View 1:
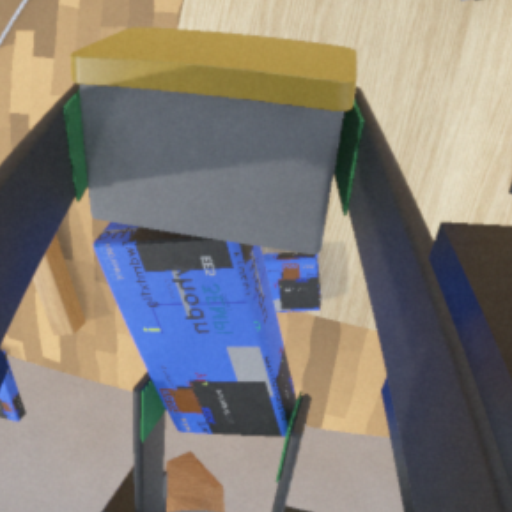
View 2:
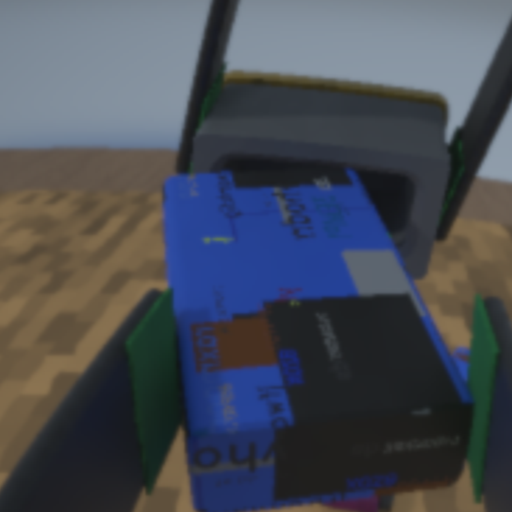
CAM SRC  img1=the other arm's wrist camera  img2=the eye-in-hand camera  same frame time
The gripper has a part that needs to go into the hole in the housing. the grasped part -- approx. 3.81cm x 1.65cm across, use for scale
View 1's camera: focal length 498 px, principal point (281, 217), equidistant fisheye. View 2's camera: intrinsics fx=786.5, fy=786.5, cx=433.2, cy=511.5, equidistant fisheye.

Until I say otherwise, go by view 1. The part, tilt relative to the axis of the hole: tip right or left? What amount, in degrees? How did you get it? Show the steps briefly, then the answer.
Tip at (169, 223)
50 mm back along its center line: (219, 371)
If it were straight, that would be at (177, 363)
The difference has a component of 42.4 px right
At about 3.37 px/mm, that's 42.4 / 3.37 = 12.6 mm
Its rear end leans asin(12.6 / 50) = 15° that way, so its tip points left
So: 15° left
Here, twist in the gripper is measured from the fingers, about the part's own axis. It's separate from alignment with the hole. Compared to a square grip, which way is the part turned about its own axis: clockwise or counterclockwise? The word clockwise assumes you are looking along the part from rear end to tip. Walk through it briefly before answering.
Across its tip, its midline runs from (105, 228) to (243, 216)
Square in the fingers, that would run from (108, 225) to (241, 220)
So it's rolled about 5° clockwise
So: clockwise
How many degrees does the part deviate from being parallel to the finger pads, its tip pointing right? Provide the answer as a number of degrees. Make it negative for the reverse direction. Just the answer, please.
-16
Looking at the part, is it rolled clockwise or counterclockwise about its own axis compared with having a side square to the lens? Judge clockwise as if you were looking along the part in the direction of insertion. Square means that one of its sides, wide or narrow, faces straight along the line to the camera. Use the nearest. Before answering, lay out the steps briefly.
Across its tip, its midline runs from (105, 228) to (243, 216)
Square to the camera, that would run from (96, 246) to (242, 200)
So it's rolled about 28° counterclockwise
So: counterclockwise
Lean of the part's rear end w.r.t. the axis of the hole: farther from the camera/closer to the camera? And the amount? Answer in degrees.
6° closer
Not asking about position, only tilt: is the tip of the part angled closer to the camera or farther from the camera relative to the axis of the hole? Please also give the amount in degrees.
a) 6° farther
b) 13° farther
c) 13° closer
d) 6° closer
a
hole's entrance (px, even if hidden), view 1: (215, 202)
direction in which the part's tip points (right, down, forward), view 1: [-0.17, -0.87, -0.46]
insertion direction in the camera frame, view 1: [0.09, -0.85, -0.52]
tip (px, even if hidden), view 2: (259, 206)
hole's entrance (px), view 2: (314, 208)
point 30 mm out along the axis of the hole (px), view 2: (300, 288)
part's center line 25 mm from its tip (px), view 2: (278, 272)
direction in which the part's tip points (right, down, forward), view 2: [-0.30, -0.75, 0.59]
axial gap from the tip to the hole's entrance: 6.1 mm
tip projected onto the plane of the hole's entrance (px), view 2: (264, 192)
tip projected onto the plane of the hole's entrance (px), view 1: (168, 200)
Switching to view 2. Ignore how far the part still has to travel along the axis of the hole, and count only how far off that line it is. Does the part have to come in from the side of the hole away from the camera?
No
